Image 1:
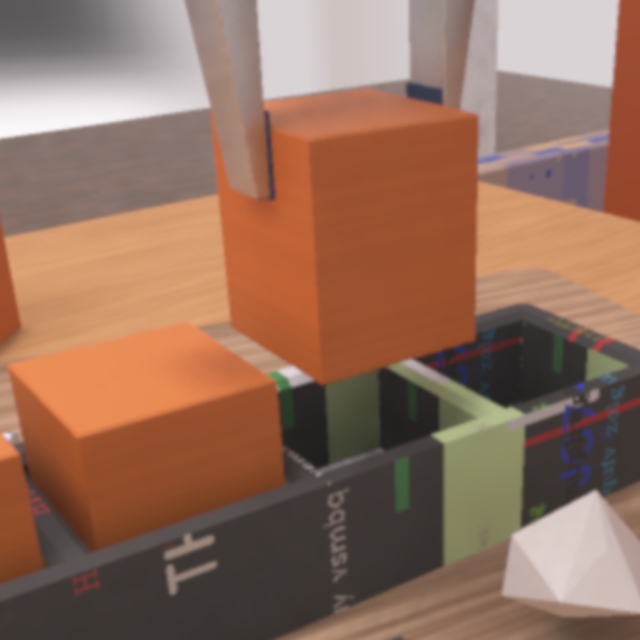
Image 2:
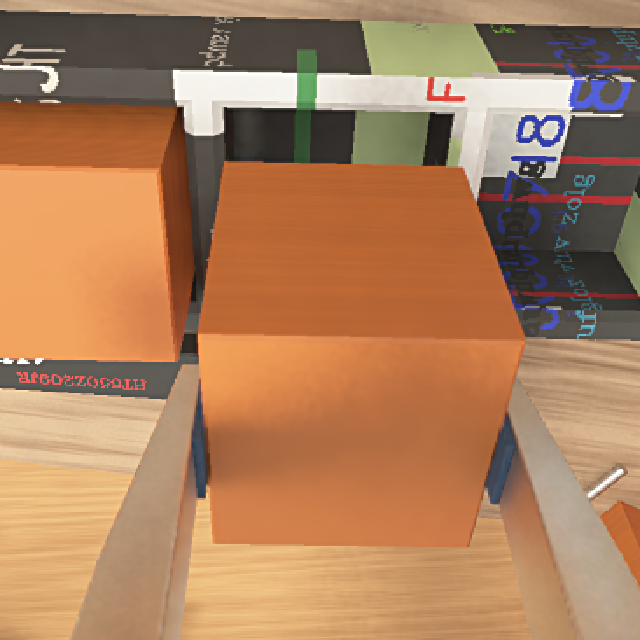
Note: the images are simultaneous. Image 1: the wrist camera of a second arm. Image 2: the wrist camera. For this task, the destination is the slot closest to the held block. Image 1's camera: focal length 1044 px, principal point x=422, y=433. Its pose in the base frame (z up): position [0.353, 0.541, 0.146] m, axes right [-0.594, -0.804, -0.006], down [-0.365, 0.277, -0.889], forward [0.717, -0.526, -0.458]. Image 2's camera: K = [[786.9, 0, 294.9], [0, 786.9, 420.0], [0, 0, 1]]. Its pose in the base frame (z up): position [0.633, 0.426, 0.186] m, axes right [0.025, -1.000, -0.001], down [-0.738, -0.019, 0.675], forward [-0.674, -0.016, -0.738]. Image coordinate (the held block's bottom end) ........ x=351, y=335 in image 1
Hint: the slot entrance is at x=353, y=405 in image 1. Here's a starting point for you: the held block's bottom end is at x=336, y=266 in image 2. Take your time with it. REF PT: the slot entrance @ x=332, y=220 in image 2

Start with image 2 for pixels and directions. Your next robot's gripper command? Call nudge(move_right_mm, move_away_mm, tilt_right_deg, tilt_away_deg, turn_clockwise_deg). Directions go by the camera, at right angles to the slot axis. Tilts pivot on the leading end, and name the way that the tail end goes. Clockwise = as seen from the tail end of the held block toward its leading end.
nudge(-0.2, 0.0, 0, 0, 0)
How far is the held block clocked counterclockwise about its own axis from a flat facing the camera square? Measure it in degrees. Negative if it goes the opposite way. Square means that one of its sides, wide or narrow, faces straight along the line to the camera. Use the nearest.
-7
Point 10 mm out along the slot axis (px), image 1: x=351, y=367
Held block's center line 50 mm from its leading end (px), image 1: x=342, y=121
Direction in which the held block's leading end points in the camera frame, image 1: [0.01, 0.89, 0.46]
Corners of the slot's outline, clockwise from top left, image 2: x=222, y=110, x=456, y=116, x=424, y=311, x=229, y=307
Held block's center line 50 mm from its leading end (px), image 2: x=349, y=445
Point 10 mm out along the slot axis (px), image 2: x=334, y=244
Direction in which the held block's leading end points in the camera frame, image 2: [0.00, -0.67, 0.74]
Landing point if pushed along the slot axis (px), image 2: x=333, y=220
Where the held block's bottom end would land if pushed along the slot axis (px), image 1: x=353, y=404
